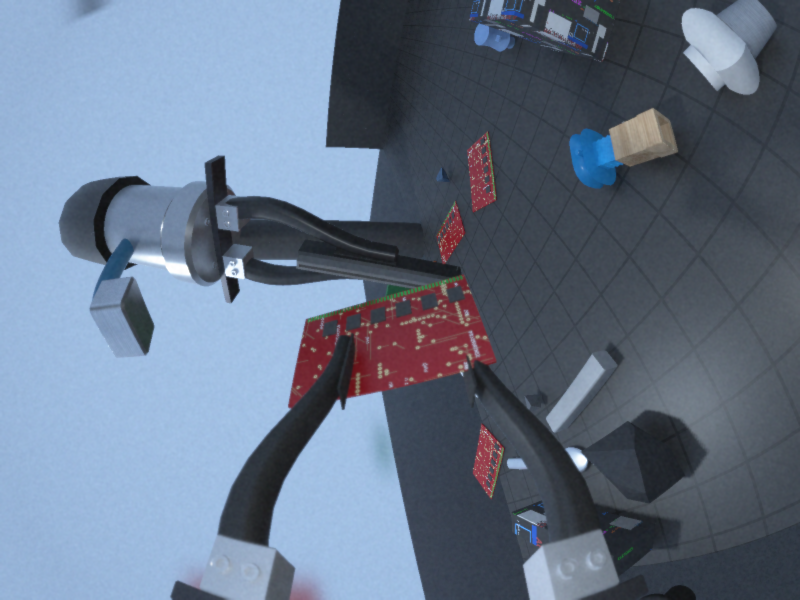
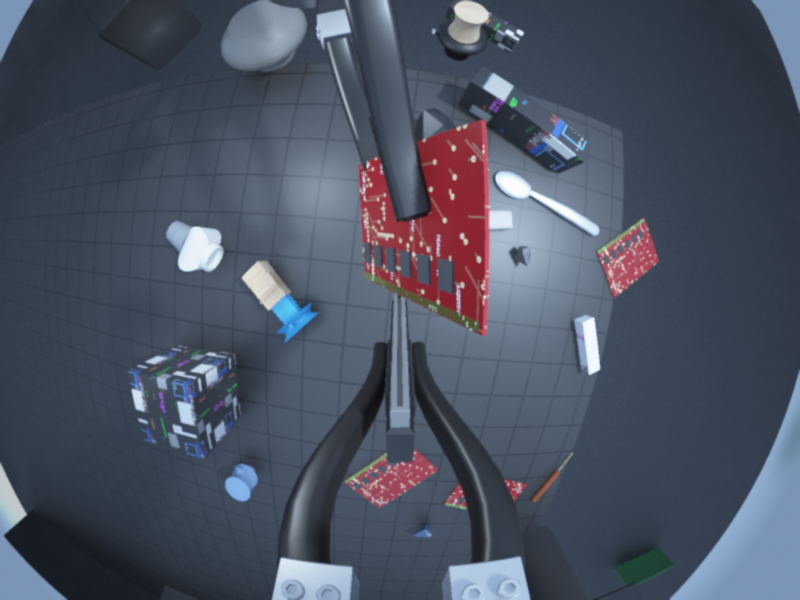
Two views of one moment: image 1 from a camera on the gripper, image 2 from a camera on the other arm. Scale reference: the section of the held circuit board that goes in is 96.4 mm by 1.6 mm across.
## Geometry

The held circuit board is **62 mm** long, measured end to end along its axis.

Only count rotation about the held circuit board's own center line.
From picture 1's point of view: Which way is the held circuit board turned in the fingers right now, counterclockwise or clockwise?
counterclockwise
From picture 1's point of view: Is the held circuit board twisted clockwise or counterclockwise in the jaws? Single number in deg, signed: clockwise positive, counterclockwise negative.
-15
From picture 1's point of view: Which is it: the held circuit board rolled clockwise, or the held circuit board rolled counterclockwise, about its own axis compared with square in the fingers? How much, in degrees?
counterclockwise, 15°
